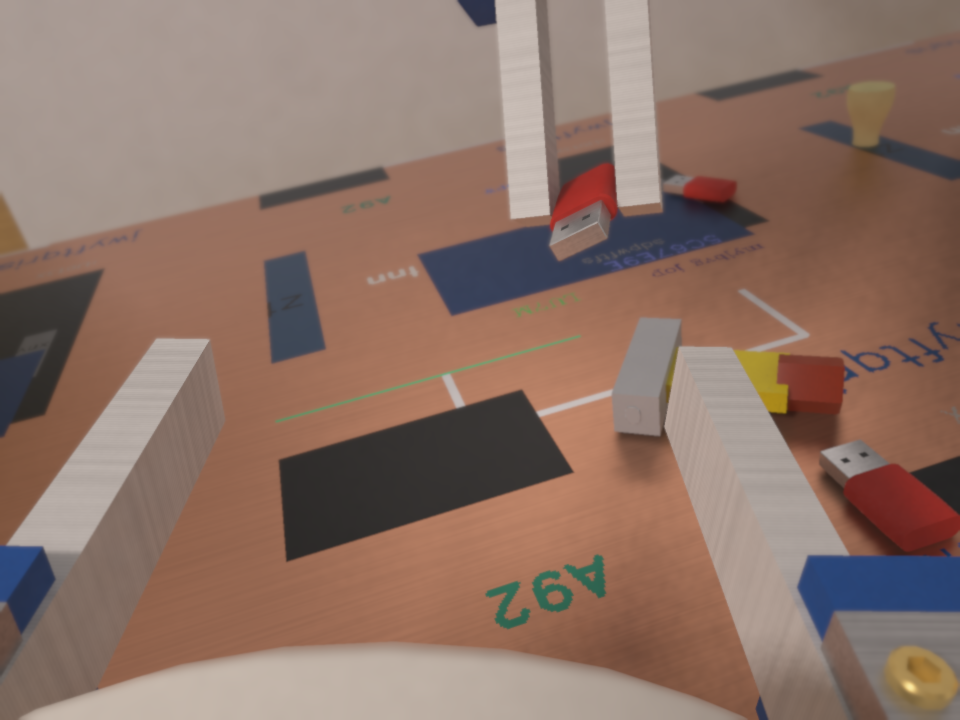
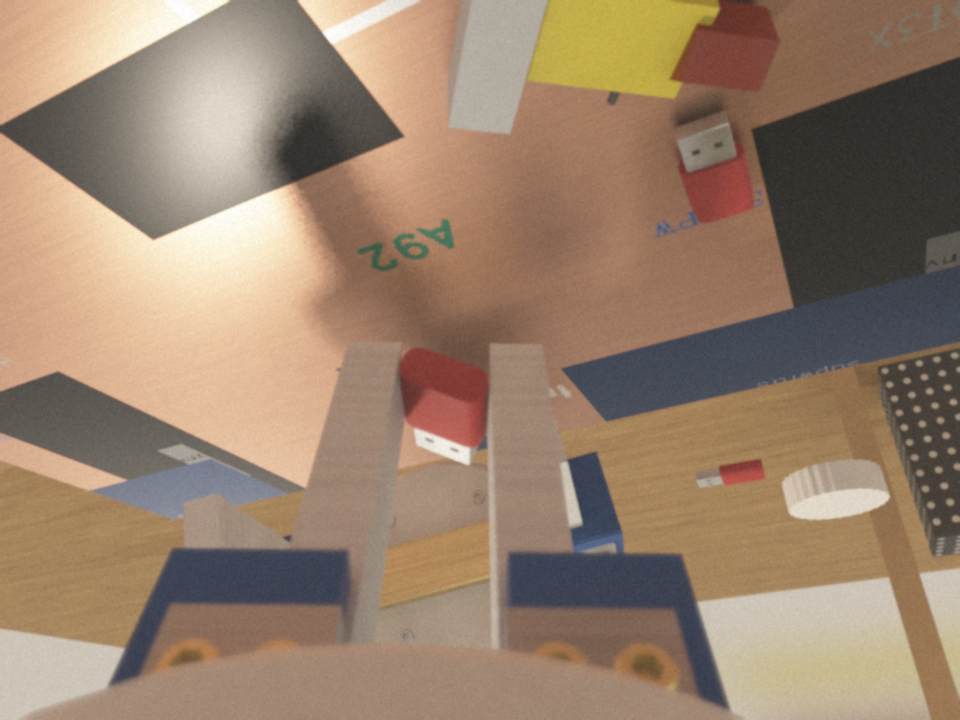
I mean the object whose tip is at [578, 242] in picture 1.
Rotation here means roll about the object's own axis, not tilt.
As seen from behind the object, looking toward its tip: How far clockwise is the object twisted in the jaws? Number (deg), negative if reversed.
+21.2
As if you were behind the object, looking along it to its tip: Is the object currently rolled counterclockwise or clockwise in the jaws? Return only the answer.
clockwise
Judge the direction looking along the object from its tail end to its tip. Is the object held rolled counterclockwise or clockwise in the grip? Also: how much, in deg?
clockwise, 21.2°
